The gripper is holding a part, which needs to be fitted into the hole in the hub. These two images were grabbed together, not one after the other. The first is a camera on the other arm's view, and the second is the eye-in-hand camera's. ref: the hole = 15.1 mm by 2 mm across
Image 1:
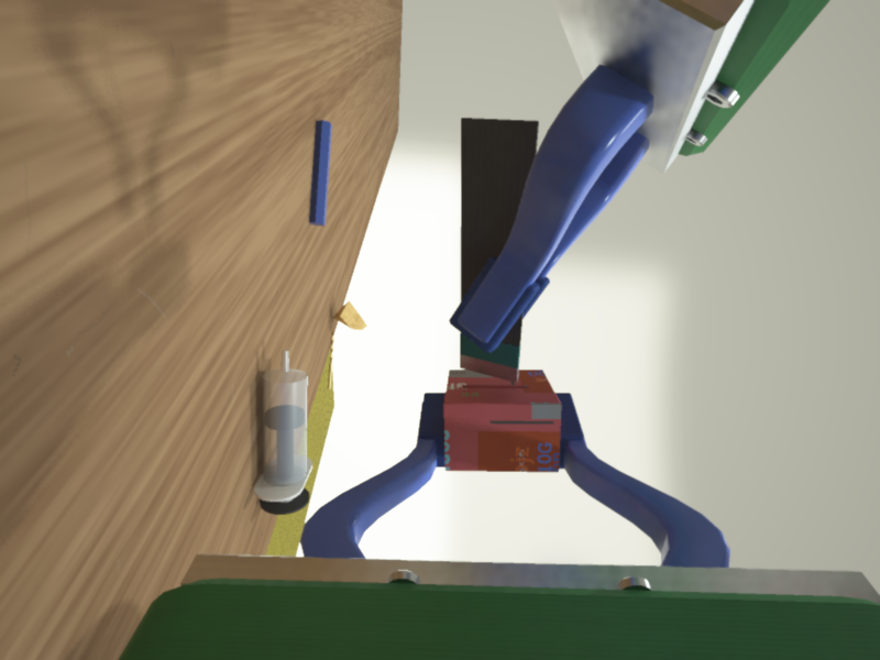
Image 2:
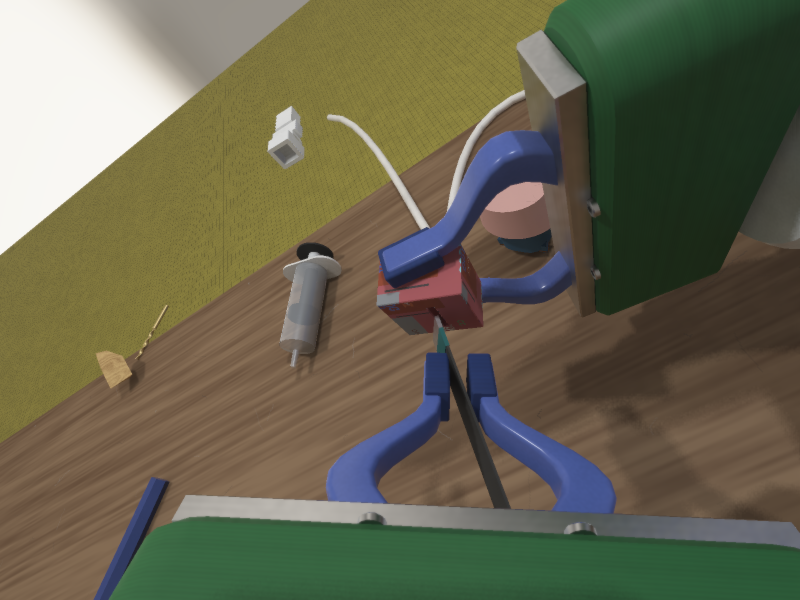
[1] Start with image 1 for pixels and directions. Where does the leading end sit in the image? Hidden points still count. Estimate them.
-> [488, 373]
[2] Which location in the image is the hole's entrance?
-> [495, 386]
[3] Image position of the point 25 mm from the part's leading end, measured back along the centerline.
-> [492, 278]
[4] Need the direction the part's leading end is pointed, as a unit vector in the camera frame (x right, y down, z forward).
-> [0.02, 0.85, 0.52]
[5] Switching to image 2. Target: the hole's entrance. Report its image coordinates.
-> [438, 317]
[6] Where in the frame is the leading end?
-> [435, 328]
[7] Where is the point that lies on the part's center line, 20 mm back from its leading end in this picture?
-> [457, 388]
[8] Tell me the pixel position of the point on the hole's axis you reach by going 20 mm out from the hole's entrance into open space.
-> [438, 383]
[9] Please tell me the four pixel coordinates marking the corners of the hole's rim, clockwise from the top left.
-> [426, 308], [433, 307], [449, 326], [443, 326]
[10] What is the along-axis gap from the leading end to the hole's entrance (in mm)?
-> 2.7
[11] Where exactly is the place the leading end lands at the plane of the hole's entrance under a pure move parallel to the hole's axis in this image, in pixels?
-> [435, 320]
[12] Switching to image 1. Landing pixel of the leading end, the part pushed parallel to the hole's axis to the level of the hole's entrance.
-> [488, 384]
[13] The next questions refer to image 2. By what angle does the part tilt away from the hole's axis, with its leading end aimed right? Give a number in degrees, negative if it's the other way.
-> -18
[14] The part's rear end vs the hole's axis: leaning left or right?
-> right
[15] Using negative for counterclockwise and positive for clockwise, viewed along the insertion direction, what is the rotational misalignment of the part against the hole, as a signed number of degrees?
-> +23°
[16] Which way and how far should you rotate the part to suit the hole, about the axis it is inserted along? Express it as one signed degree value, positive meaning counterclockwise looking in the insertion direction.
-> +23°
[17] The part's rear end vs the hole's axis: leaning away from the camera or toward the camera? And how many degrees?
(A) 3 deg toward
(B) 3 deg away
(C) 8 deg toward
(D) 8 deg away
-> C
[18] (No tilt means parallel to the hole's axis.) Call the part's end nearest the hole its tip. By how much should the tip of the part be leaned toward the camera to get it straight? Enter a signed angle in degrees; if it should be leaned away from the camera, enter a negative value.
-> 8°
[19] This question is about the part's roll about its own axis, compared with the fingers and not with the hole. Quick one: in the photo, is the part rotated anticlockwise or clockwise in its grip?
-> It's rotated clockwise in its grip.
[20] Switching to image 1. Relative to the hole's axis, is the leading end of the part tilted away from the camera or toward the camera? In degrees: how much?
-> 20 deg away
